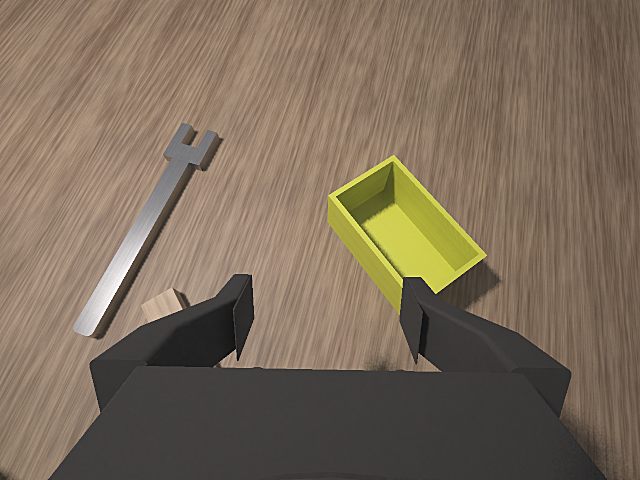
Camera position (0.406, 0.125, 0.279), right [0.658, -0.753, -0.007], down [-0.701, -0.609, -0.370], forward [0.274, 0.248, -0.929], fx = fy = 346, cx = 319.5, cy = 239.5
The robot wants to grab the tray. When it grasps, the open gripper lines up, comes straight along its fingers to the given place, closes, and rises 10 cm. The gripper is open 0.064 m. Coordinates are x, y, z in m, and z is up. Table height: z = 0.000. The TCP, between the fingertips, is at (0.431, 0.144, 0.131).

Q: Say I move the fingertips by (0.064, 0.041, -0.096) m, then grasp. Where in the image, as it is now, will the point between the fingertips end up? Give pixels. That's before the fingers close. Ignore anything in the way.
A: (339, 227)

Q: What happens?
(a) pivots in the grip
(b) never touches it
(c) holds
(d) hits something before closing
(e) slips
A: c

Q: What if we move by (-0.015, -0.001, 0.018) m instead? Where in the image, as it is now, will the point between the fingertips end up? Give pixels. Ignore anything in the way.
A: (303, 319)

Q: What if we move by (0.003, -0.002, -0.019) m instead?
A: (333, 303)
